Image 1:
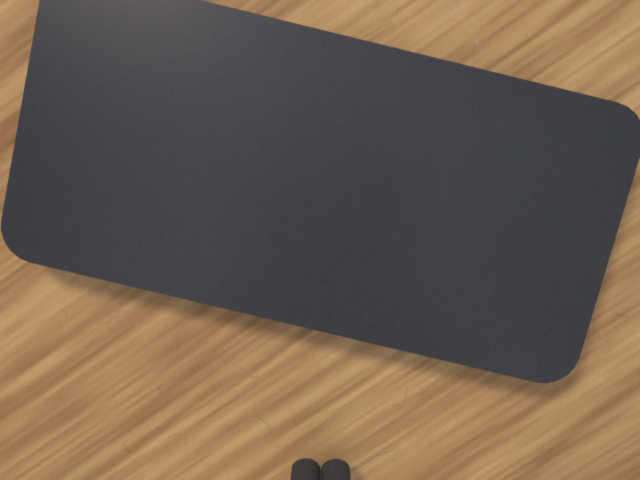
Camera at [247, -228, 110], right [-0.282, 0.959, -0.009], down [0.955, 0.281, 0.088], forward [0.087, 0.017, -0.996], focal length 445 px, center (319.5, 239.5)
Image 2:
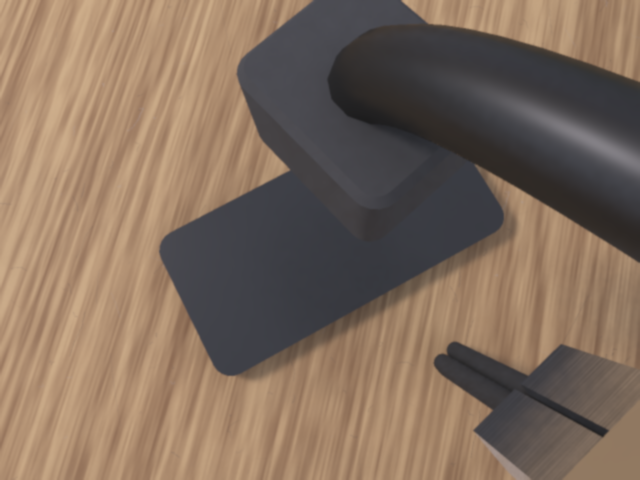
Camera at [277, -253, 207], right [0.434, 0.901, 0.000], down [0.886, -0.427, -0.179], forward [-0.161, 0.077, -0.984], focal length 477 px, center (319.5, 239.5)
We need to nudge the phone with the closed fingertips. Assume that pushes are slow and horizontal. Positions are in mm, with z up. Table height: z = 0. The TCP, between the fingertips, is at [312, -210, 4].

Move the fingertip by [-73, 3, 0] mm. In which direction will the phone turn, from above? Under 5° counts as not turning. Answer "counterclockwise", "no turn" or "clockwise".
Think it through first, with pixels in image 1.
The push goes from [320, 471] to [421, 191].
In image 1, it goes mostly up.
The center of mass is at [317, 184].
The push's line passes right of the center of mass.
Pushing up, right of the center of mass, turns it counterclockwise.
Answer: counterclockwise
